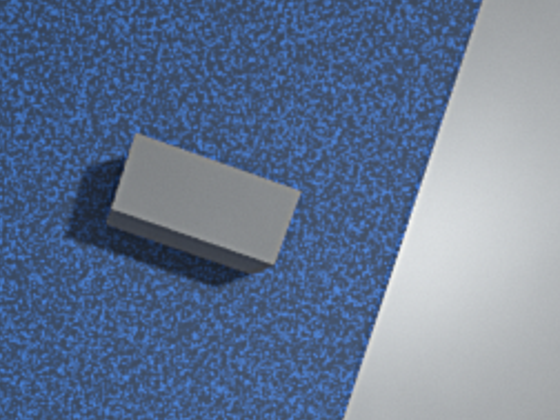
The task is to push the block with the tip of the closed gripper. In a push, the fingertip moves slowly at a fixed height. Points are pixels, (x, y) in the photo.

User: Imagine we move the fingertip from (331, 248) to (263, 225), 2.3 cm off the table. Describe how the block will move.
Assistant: It slides along with almost no turn.

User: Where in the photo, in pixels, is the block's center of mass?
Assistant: (198, 208)

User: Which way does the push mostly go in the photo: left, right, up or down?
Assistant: left
